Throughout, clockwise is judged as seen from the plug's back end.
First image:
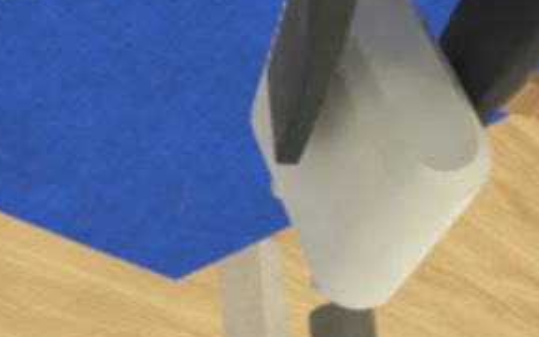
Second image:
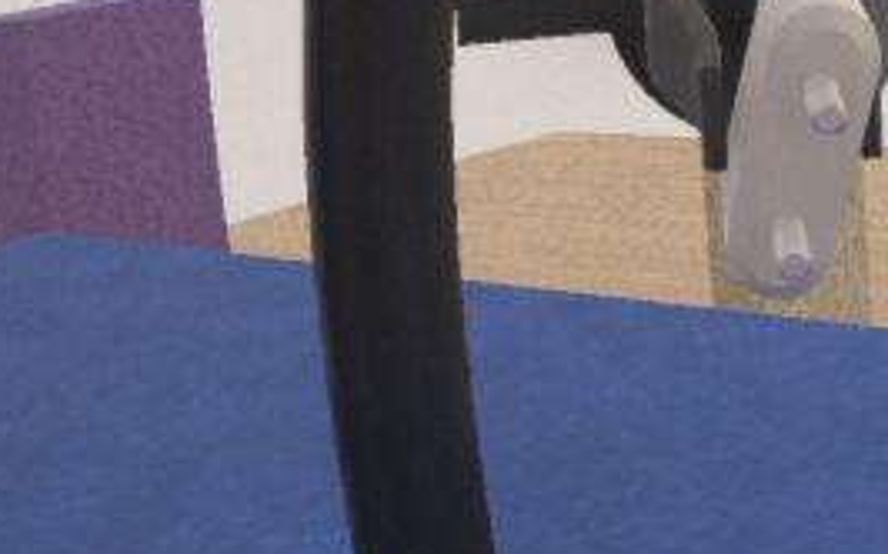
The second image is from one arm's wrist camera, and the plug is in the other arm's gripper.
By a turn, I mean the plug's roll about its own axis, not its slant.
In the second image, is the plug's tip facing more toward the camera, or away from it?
toward
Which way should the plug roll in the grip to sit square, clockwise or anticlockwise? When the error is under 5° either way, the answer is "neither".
clockwise
